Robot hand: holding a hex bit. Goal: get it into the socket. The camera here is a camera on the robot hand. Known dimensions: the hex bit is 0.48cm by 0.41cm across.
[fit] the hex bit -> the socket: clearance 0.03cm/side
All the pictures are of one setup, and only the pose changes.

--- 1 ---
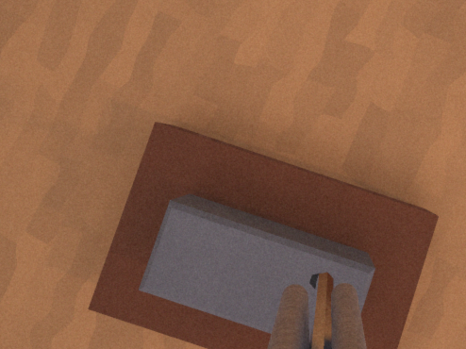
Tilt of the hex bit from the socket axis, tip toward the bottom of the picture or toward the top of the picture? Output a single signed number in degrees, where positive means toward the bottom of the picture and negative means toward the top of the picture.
-5.3
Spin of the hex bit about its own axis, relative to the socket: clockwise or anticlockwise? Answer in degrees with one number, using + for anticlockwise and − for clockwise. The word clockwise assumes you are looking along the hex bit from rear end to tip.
0.6
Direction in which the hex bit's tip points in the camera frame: [0.01, -0.03, 1.00]
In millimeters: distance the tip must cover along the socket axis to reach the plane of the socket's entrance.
Hard to tell when looking along the axis: about 19 to 37 mm. A side view would help.

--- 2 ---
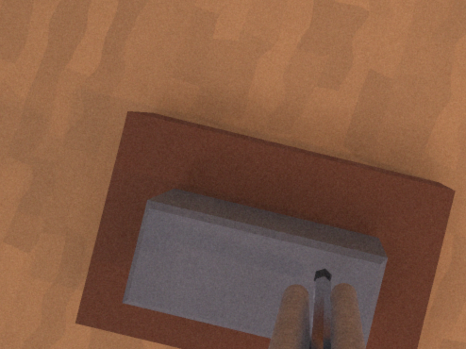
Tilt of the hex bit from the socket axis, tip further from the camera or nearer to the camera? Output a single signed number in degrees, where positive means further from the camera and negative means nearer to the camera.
0.0
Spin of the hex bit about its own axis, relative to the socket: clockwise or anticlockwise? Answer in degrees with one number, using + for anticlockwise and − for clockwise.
0.0
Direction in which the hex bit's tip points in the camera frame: [-0.01, 0.01, 1.00]
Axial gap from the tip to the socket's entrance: 6.0 mm

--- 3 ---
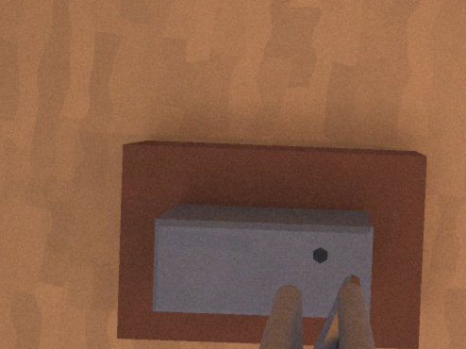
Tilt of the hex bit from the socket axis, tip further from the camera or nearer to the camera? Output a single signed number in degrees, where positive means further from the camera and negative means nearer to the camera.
0.9
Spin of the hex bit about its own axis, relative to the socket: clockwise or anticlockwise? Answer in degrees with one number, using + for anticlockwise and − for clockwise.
3.6
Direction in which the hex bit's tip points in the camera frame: [0.17, -0.01, 0.99]
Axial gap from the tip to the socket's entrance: 26.0 mm

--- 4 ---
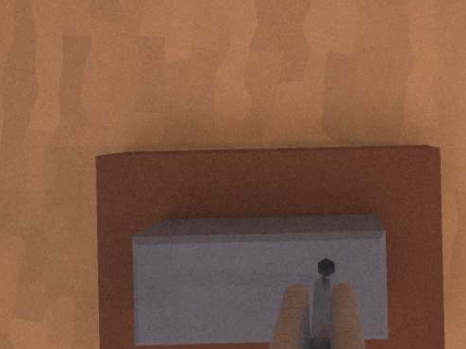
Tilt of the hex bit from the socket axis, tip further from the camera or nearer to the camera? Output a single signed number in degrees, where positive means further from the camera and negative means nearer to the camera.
0.0
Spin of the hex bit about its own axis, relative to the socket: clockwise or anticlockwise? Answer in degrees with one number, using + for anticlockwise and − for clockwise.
-0.7
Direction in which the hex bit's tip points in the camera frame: [-0.01, 0.01, 1.00]
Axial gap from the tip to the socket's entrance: 2.7 mm

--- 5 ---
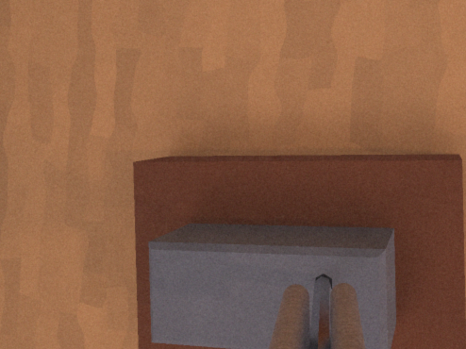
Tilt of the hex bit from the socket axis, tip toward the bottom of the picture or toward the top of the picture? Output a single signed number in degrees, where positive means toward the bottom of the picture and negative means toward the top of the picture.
1.2
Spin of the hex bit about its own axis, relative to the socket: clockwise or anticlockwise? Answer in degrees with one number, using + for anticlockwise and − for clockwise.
9.3
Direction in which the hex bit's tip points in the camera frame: [-0.01, 0.01, 1.00]
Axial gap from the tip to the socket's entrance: 0.8 mm

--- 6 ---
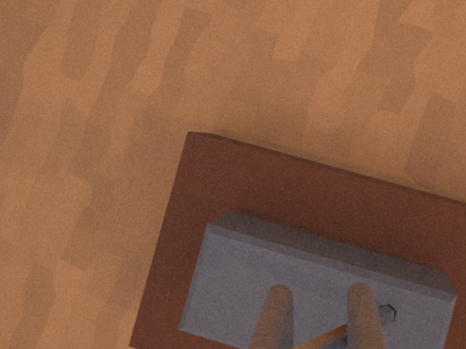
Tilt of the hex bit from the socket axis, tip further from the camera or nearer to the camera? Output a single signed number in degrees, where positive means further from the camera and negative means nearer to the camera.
11.9
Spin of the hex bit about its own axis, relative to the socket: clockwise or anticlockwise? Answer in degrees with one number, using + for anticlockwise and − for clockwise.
16.2
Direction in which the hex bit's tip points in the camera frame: [0.37, 0.21, 0.91]
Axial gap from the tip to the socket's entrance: 0.9 mm

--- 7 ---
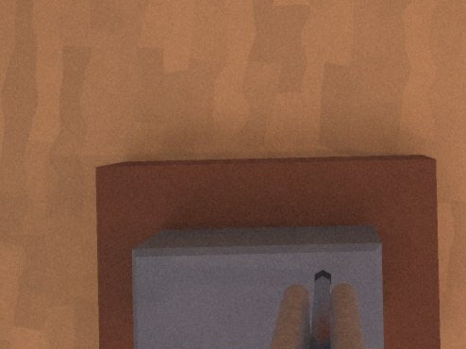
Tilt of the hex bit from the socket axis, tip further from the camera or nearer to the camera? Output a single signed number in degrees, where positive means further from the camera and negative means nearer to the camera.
0.0
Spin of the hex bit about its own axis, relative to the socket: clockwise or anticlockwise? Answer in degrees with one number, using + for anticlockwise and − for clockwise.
0.0
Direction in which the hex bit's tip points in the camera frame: [-0.01, 0.01, 1.00]
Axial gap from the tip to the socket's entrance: 4.6 mm

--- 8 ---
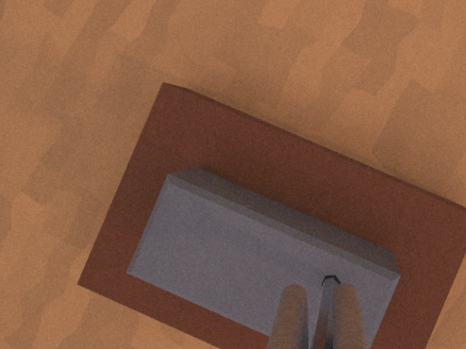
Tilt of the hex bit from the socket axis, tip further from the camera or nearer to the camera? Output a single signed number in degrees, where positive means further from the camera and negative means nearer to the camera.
0.0
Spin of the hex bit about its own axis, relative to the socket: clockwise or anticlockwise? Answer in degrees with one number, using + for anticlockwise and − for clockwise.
4.3
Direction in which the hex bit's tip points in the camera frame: [0.04, 0.02, 1.00]
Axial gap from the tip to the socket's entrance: 1.0 mm
